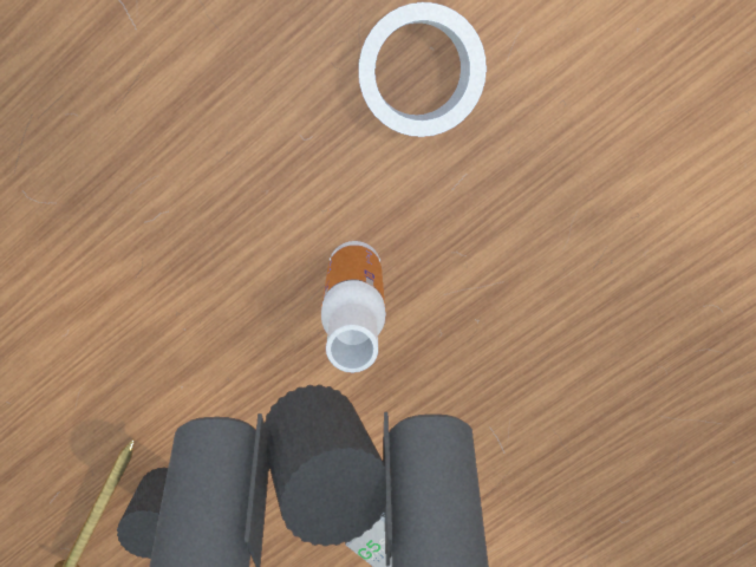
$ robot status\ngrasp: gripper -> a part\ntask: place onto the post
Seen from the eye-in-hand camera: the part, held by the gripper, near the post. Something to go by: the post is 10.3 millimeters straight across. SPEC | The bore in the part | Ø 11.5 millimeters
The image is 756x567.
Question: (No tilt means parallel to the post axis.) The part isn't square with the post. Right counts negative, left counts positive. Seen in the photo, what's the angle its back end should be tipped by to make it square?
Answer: 15.3°

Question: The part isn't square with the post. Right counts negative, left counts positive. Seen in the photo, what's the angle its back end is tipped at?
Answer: -15.3°

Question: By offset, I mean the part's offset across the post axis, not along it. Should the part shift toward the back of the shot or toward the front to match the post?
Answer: Toward the front

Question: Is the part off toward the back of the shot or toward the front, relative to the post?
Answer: Toward the back

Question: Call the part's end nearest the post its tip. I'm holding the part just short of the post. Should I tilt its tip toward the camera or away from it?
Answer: Toward the camera.

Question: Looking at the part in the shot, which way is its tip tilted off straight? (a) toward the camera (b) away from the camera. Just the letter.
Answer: b

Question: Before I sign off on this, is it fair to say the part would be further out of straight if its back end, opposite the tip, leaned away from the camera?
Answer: No

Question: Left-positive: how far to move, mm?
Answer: -6.4 mm
